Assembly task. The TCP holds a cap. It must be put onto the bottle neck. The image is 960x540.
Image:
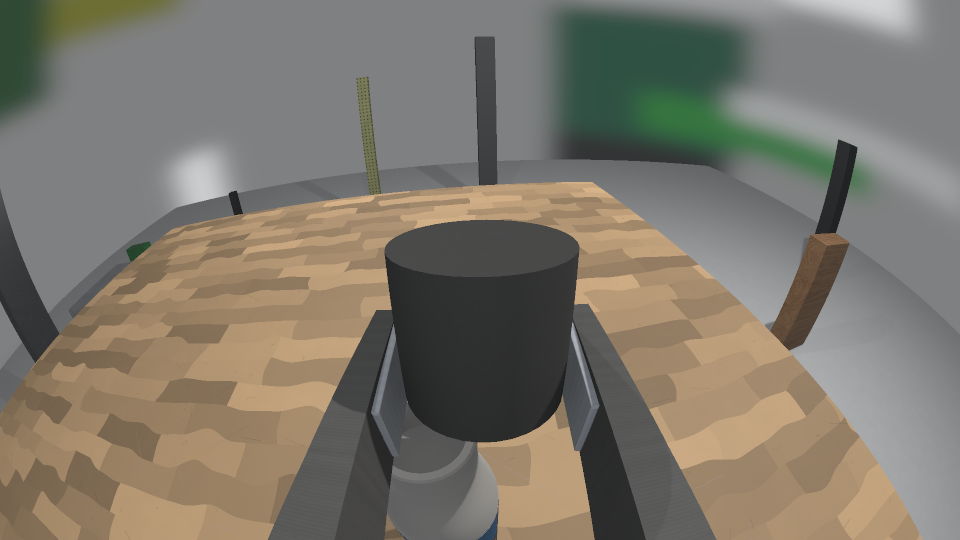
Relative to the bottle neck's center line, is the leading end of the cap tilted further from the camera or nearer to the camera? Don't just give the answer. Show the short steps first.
Leading end at (484,384)
30 mm back along its center line: (481,251)
If it were straight, that would be at (480,263)
The difference has a component of 14.4 px further from the camera
At about 2.94 px/mm, that's 14.4 / 2.94 = 4.9 mm
Its upper end leans asin(4.9 / 30) = 9° that way, so its leading end points nearer to the camera
=> Nearer
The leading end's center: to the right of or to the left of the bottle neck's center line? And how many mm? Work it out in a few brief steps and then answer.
Leading end at (484,384), bottle neck at (421,434)
Gap along the axis ≈ 19.8 mm
Pushed straight on, it lands at (485,432)
Its miss has a component of 63.8 px to the right
Scale that way ≈ 3.87 px/mm
Offset = 63.8 / 3.87 = 16.5 mm
=> 16.5 mm right
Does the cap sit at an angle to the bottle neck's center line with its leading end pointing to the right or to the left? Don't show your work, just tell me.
Left
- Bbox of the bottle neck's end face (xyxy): [370, 394, 474, 480]
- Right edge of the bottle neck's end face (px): (473,426)
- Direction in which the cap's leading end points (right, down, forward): [0.02, 0.93, 0.36]
